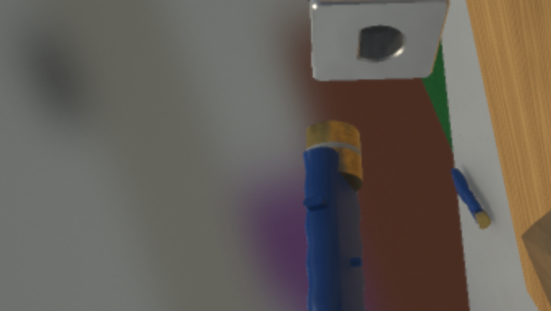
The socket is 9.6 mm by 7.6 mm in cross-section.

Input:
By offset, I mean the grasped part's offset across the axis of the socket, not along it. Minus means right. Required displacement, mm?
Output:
-8.5 mm
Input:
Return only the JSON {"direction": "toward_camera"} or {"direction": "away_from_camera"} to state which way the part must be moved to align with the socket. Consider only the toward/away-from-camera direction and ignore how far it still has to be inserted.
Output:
{"direction": "away_from_camera"}
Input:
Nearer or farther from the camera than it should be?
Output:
nearer
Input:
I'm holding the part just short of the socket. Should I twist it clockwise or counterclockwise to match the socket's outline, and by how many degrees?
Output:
Clockwise, 21.6 degrees.
